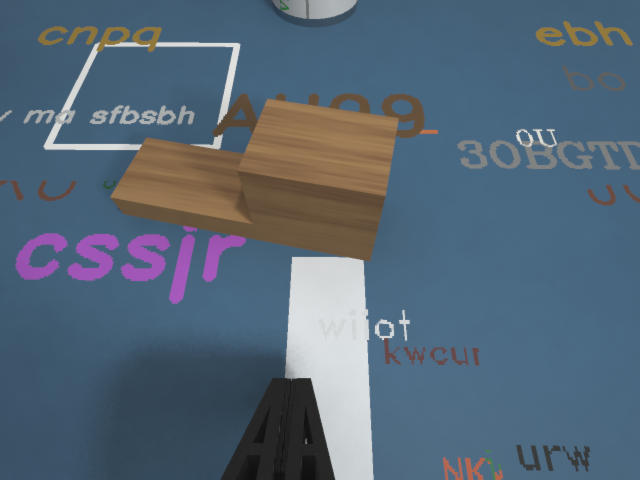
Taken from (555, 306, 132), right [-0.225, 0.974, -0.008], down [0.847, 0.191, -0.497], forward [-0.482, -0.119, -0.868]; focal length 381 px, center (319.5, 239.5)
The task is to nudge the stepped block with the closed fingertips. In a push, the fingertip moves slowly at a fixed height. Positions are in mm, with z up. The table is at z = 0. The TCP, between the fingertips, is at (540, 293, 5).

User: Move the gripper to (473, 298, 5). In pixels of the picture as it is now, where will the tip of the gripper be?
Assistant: (350, 220)

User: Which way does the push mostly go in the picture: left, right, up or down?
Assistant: up

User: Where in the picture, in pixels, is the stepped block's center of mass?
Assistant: (286, 185)

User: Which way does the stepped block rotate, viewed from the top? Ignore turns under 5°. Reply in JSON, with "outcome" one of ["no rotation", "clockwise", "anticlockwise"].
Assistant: {"outcome": "anticlockwise"}

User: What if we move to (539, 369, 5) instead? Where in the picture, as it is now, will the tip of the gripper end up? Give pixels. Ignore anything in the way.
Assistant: (545, 449)

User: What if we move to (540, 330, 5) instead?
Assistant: (412, 421)
